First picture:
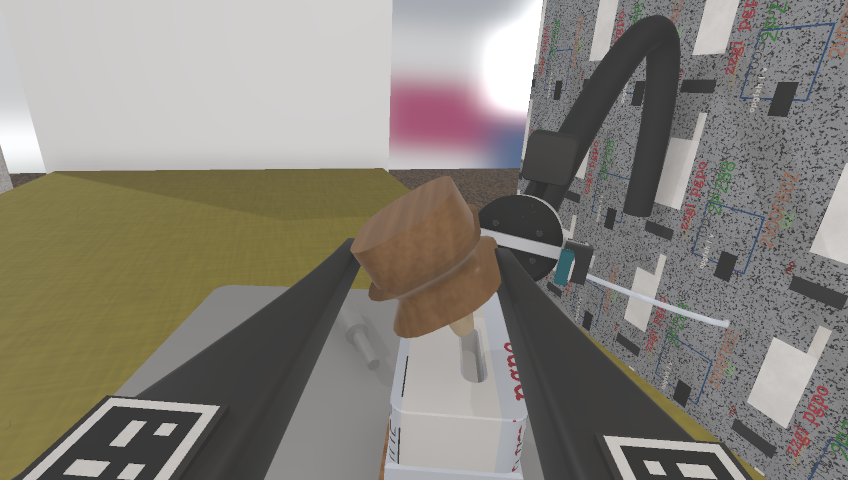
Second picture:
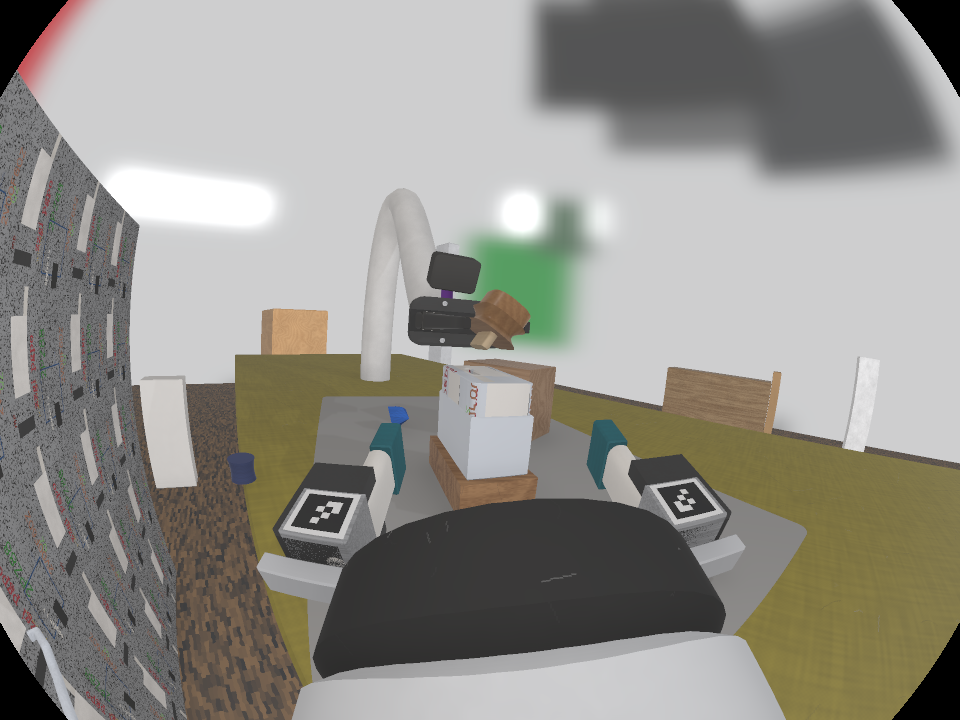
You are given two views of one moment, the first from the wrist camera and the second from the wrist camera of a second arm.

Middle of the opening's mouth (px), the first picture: x=471, y=349
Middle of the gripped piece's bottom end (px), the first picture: x=464, y=307
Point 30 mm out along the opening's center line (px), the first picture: x=480, y=270
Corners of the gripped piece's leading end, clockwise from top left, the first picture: x=455, y=288, x=470, y=281, x=474, y=331, x=456, y=338
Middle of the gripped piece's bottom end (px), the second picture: x=478, y=347
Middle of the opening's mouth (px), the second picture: x=471, y=371
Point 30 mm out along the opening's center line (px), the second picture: x=474, y=328
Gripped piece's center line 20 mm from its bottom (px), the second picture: x=494, y=324
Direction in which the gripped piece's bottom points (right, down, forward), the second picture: [-0.57, 0.81, -0.14]
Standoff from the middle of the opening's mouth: 17 mm
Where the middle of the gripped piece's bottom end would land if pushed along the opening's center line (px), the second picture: x=476, y=370
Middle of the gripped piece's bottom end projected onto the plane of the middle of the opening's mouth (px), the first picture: x=459, y=351
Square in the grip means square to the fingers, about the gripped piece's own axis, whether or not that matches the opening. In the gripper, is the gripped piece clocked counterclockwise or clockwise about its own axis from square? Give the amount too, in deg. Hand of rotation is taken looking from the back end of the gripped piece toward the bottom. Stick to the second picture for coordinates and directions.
1 deg clockwise
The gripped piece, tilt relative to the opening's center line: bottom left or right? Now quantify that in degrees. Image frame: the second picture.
31 deg left
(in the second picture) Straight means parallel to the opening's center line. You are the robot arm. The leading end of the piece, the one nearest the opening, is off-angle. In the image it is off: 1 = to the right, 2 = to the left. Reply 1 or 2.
2
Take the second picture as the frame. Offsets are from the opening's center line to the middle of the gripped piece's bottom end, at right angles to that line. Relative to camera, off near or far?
Far
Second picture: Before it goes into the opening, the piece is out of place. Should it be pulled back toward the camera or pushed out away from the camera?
Pulled back
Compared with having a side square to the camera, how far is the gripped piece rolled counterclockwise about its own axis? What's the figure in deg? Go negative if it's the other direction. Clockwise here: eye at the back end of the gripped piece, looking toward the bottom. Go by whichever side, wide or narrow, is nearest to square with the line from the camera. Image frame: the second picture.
+16
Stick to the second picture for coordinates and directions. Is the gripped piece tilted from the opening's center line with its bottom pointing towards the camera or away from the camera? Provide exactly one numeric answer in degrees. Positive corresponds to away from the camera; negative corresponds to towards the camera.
-15
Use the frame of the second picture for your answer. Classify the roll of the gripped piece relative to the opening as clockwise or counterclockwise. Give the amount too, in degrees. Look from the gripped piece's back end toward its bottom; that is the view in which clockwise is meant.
2 deg clockwise
